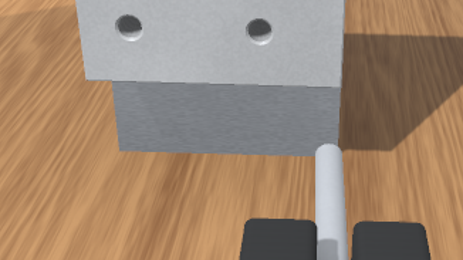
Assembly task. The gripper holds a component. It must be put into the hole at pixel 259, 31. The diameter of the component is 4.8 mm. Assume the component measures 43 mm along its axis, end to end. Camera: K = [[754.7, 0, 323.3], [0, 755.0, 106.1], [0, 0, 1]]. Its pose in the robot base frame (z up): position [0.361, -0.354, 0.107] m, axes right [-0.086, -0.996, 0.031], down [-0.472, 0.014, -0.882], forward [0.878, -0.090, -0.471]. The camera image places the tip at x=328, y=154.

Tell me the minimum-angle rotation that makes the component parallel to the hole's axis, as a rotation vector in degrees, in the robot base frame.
[0, 0, -1]
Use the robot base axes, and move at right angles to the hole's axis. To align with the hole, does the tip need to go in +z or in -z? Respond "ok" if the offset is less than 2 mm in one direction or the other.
+z
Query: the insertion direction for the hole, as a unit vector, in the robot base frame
[1.00, -0.09, 0.00]
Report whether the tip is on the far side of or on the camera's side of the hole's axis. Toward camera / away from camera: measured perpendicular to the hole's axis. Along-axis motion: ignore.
Far side
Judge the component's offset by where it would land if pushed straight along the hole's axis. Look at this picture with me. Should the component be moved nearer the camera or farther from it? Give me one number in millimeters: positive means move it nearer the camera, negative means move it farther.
+7.7 mm
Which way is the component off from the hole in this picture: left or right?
right
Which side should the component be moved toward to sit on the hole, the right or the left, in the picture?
left
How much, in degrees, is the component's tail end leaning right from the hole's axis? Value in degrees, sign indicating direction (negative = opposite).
0.8
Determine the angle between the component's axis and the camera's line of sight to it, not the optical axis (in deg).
31.9
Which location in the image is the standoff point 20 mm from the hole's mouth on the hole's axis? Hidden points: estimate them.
x=251, y=72
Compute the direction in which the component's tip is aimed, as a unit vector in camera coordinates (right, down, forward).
[-0.01, -0.47, 0.88]
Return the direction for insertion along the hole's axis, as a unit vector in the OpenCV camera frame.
[0.00, -0.47, 0.88]
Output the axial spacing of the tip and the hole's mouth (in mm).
34.9
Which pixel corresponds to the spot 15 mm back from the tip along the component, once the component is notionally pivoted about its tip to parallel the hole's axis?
x=328, y=203
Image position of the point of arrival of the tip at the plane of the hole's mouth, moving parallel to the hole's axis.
x=328, y=71
